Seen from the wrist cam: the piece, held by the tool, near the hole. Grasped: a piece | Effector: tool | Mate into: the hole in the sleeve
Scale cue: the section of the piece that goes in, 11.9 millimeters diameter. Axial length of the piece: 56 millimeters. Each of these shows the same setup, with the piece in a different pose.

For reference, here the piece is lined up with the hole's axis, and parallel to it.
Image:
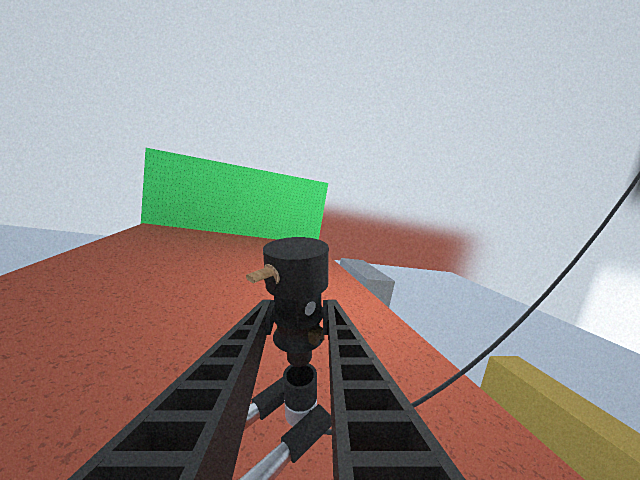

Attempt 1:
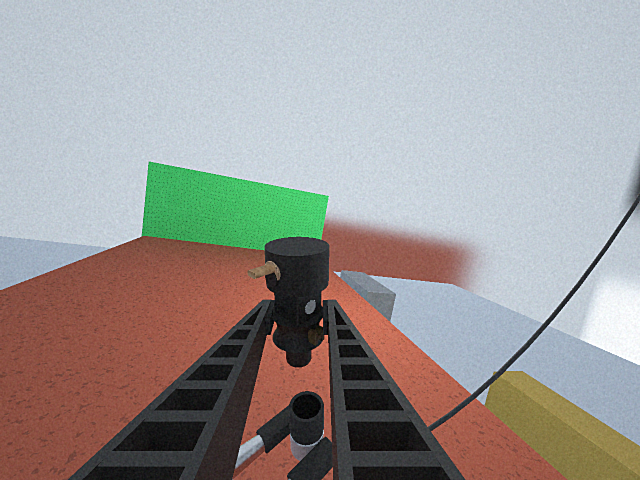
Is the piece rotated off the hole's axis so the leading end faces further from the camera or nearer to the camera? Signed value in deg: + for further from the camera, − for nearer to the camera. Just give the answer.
0

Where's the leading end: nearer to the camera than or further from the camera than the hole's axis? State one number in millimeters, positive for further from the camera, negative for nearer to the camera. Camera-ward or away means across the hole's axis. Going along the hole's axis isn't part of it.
5.2

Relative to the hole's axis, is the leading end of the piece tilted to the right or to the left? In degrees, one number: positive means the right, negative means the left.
-1
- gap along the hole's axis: 22.7 mm

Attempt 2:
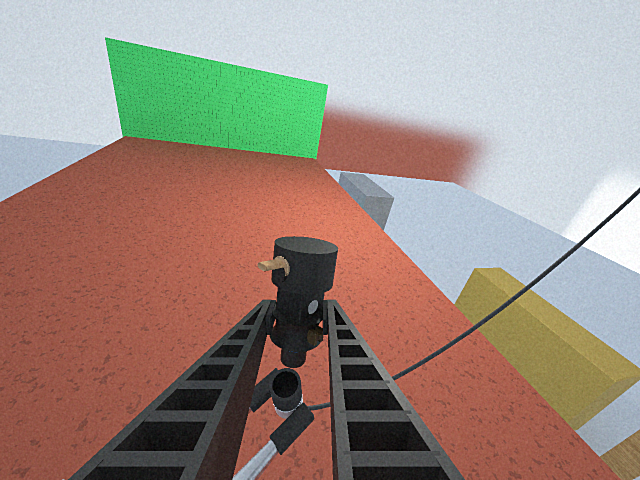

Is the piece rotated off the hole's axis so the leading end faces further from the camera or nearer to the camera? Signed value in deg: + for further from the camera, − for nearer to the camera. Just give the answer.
-23

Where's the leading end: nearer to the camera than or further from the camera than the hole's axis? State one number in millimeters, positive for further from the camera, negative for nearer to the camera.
-1.5

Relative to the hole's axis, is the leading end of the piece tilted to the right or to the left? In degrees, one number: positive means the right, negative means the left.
-13
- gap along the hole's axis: 25.8 mm

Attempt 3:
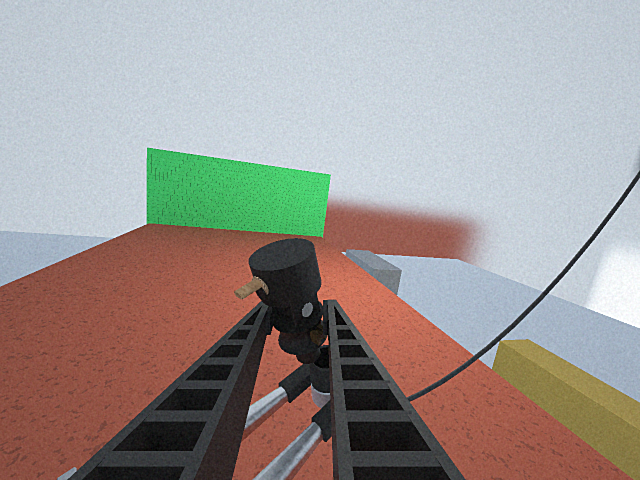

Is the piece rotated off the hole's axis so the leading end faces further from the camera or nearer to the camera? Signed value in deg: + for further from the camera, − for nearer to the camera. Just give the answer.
4

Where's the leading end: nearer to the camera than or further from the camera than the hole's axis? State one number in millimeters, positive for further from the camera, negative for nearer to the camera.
-0.6

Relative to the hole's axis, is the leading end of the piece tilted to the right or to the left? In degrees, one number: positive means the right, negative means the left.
8
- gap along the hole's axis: 3.3 mm

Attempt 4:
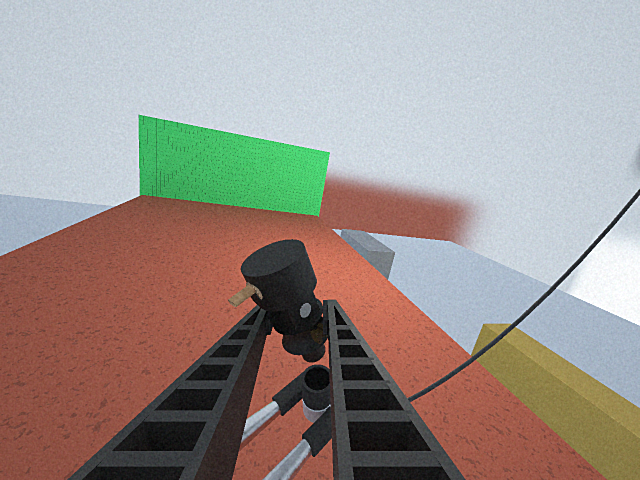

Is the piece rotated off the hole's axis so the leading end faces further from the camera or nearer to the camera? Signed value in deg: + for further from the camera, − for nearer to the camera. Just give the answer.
0

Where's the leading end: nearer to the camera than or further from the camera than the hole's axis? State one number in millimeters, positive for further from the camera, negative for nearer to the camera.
-1.6

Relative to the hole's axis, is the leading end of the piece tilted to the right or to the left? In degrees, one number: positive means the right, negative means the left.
17
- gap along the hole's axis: 20.5 mm

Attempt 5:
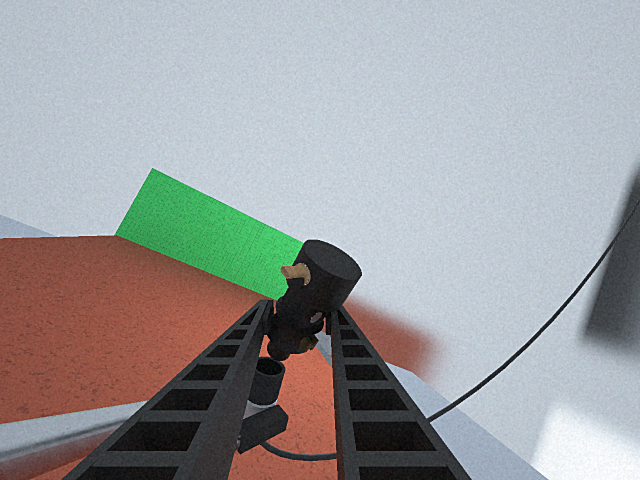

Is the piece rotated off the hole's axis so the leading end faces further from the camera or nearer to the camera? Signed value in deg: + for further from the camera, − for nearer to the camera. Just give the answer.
19

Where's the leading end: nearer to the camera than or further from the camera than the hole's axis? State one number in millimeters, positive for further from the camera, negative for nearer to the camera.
-0.2

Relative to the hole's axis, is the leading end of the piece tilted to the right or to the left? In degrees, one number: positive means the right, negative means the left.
-12
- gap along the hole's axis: 8.7 mm

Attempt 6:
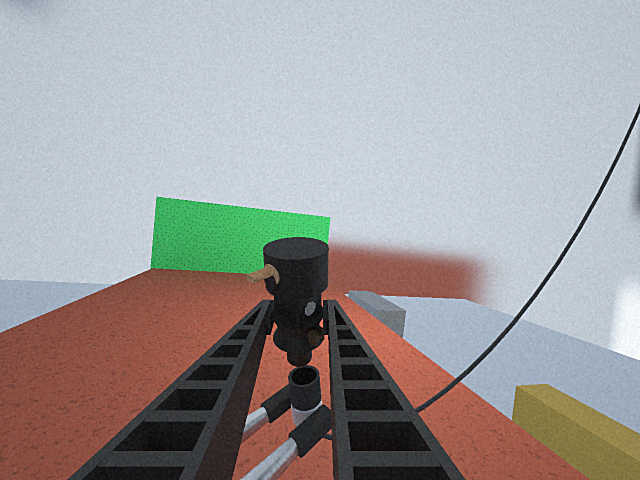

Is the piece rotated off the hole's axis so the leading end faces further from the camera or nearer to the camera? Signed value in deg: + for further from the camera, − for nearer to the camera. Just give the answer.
8

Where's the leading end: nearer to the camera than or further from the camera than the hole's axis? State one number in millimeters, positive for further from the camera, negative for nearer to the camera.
-10.8

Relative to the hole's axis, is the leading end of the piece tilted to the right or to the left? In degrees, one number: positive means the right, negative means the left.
-3
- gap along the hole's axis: 18.1 mm
